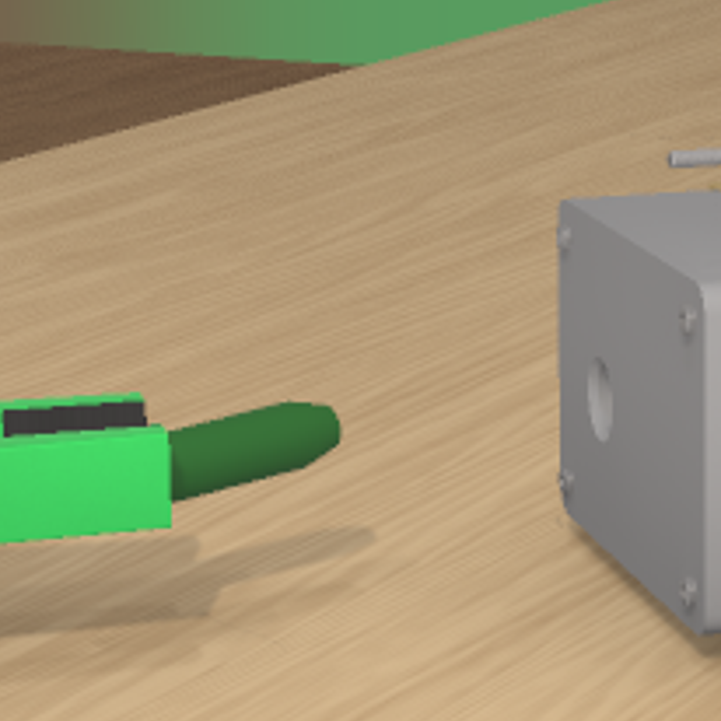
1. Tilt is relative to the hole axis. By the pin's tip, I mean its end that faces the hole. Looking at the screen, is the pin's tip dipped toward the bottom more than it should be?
No
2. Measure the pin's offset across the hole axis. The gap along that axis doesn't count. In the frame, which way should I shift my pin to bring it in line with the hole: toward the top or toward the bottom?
top
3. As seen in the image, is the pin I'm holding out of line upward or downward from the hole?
downward
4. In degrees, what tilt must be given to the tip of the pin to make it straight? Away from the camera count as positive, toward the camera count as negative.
-24°
